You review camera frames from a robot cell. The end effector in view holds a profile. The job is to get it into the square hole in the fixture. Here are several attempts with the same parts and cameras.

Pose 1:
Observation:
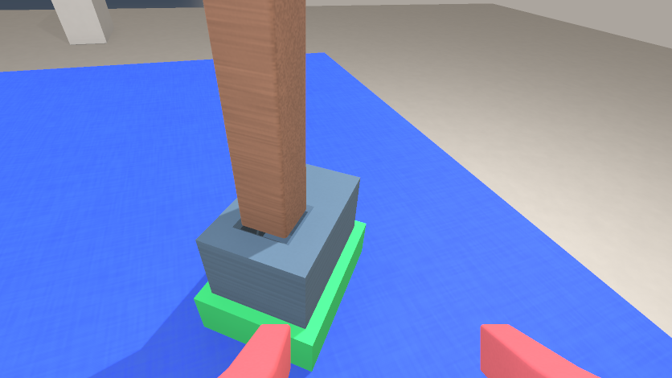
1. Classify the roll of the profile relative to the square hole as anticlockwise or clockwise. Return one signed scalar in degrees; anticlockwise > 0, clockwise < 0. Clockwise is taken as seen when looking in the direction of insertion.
0
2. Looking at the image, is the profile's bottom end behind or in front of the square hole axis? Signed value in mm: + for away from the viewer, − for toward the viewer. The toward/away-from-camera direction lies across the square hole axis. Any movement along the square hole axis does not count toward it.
0.0
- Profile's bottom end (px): [275, 215]
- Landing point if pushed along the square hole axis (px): [275, 216]
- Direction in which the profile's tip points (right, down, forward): [-0.05, 0.77, 0.64]
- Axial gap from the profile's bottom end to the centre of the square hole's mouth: 0.4 mm

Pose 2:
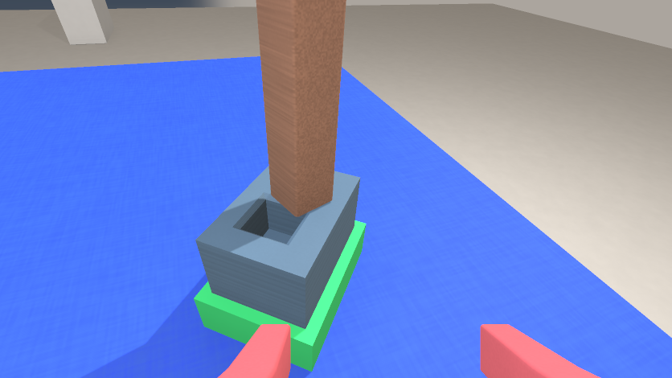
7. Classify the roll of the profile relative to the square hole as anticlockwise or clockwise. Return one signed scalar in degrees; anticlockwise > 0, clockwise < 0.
-29
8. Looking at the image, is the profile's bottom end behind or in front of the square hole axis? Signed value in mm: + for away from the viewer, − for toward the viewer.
10.9
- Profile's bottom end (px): [301, 196]
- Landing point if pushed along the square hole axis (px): [301, 198]
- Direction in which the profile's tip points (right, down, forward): [-0.05, 0.78, 0.62]
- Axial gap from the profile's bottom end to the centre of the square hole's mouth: 1.1 mm
